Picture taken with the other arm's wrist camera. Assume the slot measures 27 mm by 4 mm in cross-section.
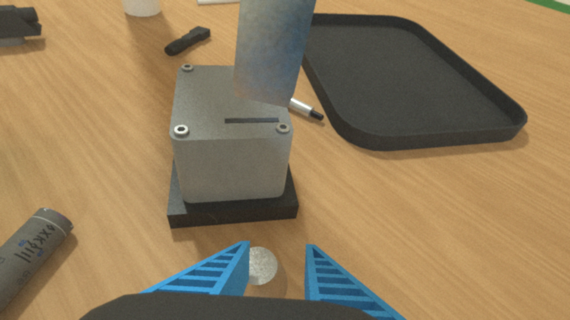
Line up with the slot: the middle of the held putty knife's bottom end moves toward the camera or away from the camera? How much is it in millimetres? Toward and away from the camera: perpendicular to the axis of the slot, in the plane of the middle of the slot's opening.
Away, 13.3 mm
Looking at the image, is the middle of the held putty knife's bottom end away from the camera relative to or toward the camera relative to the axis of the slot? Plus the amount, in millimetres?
Toward, 13.3 mm
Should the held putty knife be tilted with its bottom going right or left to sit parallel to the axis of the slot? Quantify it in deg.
Right, 5°
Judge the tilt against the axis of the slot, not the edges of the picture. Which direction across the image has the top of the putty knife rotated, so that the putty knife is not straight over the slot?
Right
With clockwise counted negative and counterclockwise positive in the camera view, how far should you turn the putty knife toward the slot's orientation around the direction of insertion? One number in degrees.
+16°
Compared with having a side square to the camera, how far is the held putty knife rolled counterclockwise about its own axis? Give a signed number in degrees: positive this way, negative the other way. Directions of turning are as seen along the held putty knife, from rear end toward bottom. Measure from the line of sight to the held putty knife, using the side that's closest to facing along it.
-4
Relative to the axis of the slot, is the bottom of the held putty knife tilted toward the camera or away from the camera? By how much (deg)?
Toward, 3°
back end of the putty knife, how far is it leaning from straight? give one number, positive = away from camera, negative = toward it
+3°
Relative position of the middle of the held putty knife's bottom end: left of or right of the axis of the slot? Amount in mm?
Right, 3.7 mm
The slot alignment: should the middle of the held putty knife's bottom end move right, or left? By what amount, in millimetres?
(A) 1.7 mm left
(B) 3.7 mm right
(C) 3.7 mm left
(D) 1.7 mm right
C
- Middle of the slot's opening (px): (252, 120)
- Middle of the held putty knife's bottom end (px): (261, 101)
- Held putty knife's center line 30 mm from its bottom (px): (273, 30)
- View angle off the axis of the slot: 52°
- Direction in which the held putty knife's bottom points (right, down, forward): [-0.19, 0.73, 0.66]
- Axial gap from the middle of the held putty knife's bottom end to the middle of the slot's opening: 20.6 mm
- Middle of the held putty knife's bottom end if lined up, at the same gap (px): (253, 84)
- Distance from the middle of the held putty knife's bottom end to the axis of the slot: 13.8 mm
